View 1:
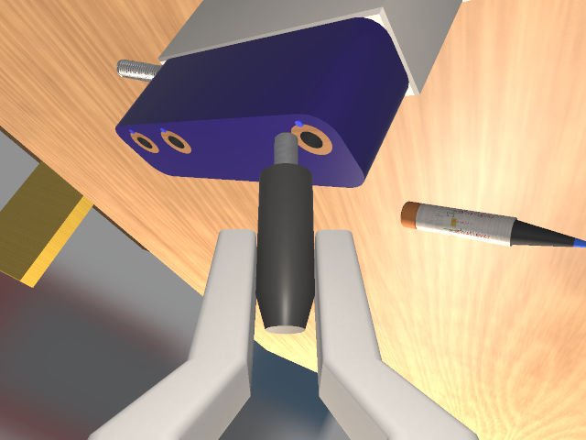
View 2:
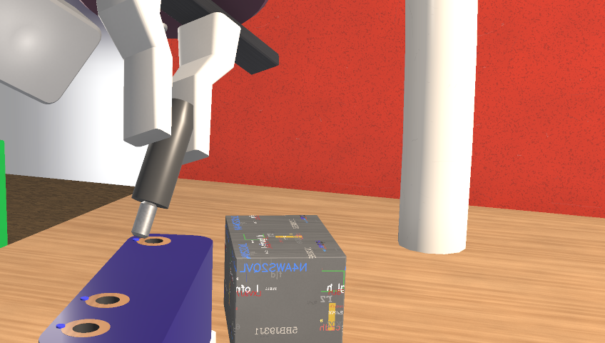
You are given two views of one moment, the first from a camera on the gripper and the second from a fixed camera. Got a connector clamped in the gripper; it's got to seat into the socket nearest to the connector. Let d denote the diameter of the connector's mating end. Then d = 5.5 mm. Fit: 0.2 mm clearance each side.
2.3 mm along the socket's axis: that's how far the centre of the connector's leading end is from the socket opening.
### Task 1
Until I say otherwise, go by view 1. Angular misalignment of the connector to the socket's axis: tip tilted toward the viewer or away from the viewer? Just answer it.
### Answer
Away
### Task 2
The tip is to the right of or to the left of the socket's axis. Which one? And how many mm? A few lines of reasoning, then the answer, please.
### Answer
Tip at (286, 136), socket at (311, 139)
Gap along the axis ≈ 2.3 mm
Pushed straight in, it lands at (290, 129)
Its miss has a component of 23.5 px to the left
Scale that way ≈ 4.24 px/mm
Offset = 23.5 / 4.24 = 5.5 mm
So: 5.5 mm left
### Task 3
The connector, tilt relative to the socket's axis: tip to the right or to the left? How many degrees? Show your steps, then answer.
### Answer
Tip at (286, 136)
30 mm back along its center line: (285, 257)
If it were straight, that would be at (224, 244)
The difference has a component of 59.2 px to the right
At about 4.8 px/mm, that's 59.2 / 4.8 = 12.3 mm
Its tail end leans asin(12.3 / 30) = 24° that way, so its tip points to the left
So: 24° left
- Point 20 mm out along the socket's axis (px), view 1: (273, 208)
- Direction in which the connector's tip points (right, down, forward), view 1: [0.00, -0.91, 0.42]
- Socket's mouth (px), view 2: (153, 241)
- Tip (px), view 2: (139, 236)
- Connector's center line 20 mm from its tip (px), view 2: (158, 176)
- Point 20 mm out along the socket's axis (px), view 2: (154, 179)
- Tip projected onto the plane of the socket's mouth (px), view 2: (139, 244)
